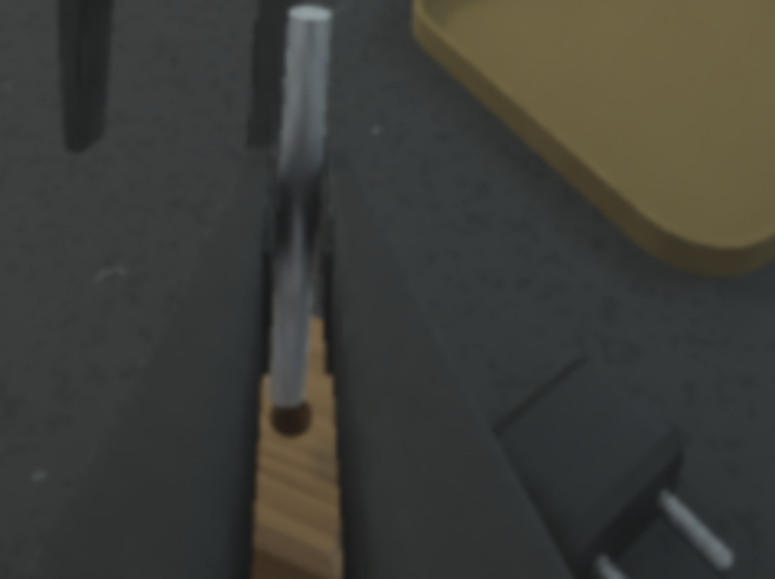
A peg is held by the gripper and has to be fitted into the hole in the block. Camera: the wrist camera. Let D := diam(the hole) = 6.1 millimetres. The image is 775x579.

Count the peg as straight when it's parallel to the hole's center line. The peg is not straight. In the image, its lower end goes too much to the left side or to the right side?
left

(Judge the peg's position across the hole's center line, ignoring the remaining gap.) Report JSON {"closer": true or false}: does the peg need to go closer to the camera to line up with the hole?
{"closer": false}

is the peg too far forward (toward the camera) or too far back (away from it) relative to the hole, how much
too far forward, 1.0 mm

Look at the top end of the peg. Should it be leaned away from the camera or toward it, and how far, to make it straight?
Toward the camera, 18 degrees

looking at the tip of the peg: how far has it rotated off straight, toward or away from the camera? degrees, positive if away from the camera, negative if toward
-18°

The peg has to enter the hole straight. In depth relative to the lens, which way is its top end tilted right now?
Away from the lens

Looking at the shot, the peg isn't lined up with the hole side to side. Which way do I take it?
Right
